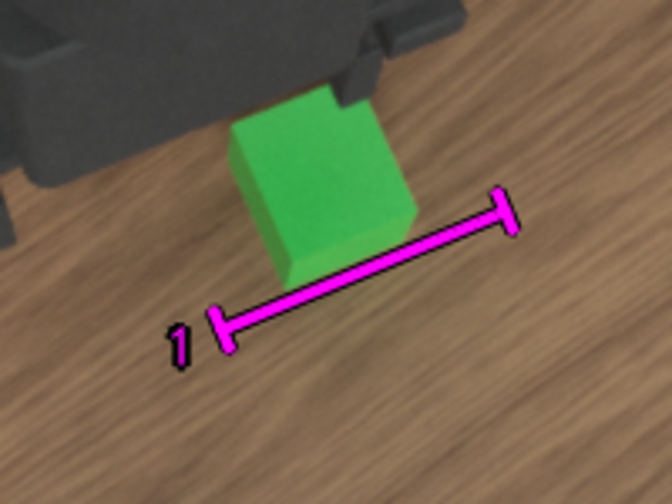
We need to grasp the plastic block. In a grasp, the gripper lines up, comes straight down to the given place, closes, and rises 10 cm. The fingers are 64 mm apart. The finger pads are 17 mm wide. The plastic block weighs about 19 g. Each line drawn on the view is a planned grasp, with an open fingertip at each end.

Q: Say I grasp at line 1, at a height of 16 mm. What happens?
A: It's held firmly, and lifts cleanly.
